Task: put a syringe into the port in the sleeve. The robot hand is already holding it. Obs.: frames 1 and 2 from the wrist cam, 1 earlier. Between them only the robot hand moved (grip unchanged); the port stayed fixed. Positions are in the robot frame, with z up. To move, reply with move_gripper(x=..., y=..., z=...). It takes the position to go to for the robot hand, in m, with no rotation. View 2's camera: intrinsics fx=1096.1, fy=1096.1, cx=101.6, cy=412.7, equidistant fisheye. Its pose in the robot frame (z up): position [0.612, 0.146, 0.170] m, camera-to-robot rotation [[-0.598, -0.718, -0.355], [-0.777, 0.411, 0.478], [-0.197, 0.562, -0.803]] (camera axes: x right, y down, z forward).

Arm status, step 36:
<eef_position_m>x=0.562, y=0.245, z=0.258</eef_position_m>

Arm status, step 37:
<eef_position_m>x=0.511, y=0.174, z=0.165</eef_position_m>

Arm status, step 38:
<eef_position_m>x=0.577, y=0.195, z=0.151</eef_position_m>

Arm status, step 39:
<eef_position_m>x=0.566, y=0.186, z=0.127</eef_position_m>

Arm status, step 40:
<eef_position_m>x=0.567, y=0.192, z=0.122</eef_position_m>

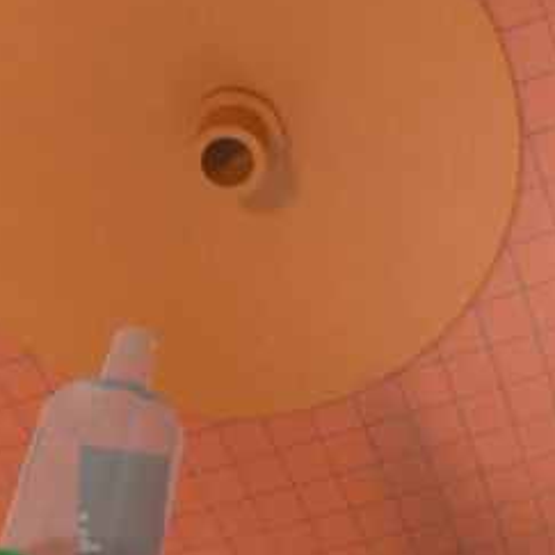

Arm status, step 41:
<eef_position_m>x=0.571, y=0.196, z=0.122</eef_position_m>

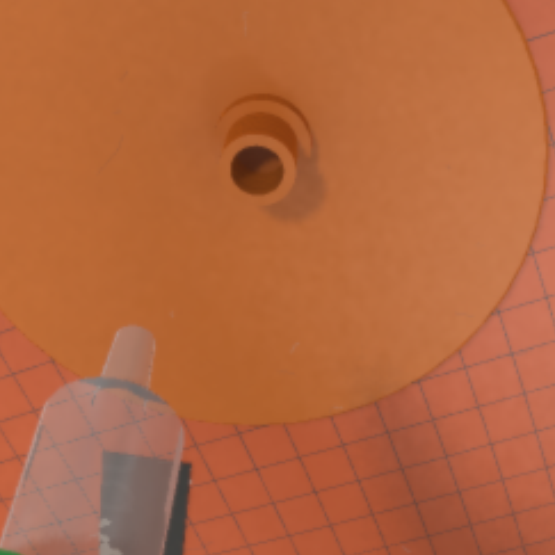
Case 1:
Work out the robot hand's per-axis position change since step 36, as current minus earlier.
x=0.009, y=-0.049, z=-0.136
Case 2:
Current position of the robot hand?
x=0.571, y=0.196, z=0.122
